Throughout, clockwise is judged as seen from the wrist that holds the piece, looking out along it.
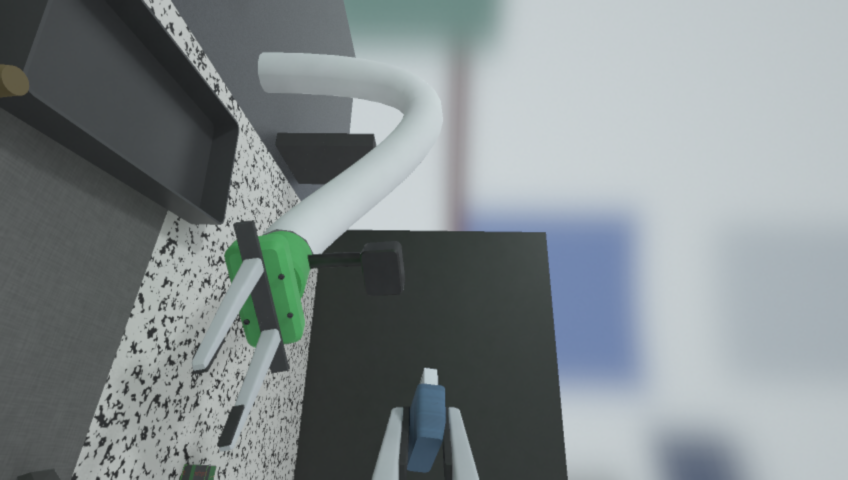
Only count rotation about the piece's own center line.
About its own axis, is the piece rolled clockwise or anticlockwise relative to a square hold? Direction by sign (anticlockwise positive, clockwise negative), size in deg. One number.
-11
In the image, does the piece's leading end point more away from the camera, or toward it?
Away
